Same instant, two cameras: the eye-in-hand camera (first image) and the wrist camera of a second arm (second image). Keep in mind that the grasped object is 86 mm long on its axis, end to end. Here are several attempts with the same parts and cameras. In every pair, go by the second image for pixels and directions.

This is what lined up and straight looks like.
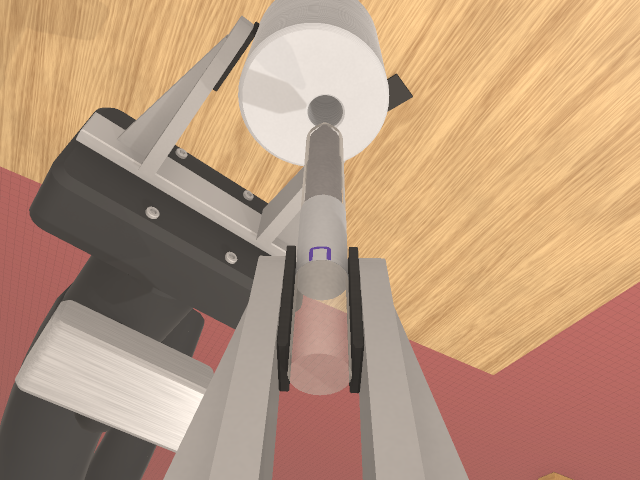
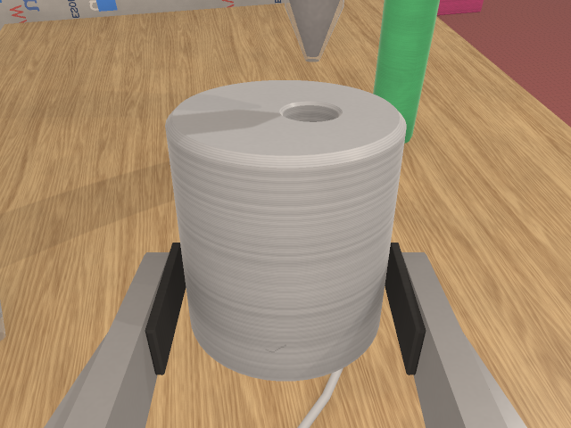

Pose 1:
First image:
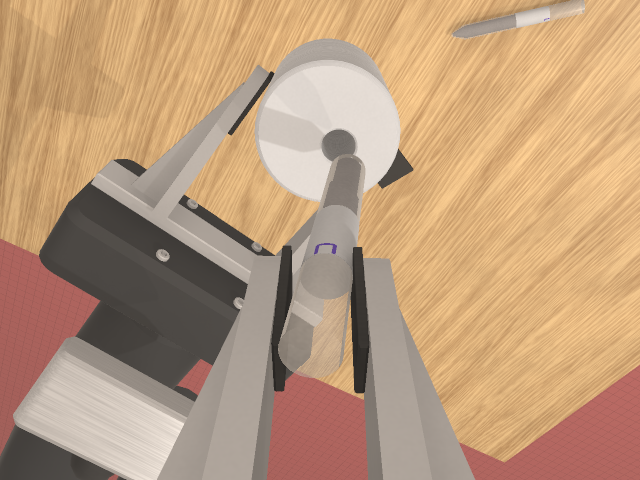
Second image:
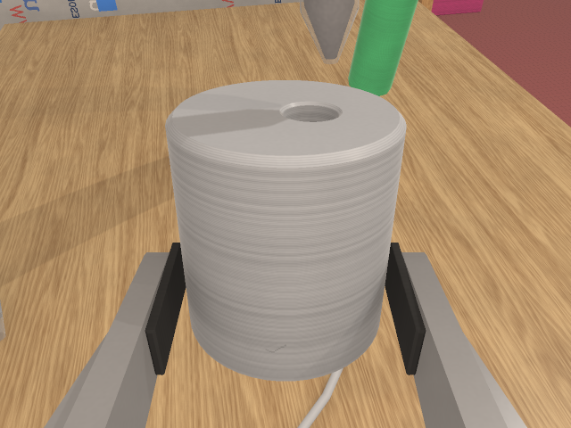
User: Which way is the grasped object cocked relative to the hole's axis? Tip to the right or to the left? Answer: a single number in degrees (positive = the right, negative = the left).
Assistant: 4
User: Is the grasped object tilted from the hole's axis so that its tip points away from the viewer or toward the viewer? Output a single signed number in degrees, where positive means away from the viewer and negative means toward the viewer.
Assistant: 4
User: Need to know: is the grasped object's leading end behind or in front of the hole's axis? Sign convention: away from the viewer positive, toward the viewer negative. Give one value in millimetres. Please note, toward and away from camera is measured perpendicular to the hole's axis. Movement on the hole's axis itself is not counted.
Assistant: 1.1
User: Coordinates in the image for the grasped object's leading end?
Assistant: (330, 62)

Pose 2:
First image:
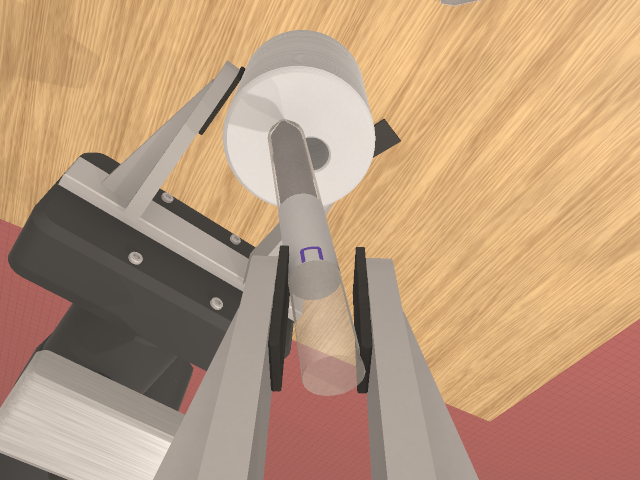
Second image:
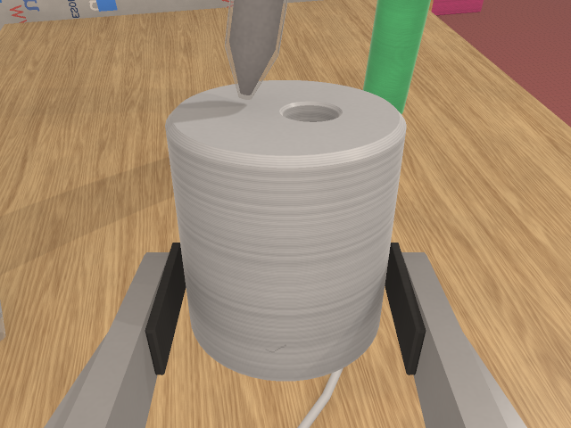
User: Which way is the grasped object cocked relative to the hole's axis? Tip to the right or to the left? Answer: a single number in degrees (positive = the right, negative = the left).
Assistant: -10
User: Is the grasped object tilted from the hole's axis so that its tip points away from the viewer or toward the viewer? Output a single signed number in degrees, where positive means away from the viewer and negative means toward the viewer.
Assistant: 0
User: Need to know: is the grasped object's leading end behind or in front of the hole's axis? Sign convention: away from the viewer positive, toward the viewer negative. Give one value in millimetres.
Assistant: 3.7
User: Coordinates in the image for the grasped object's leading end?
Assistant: (245, 97)
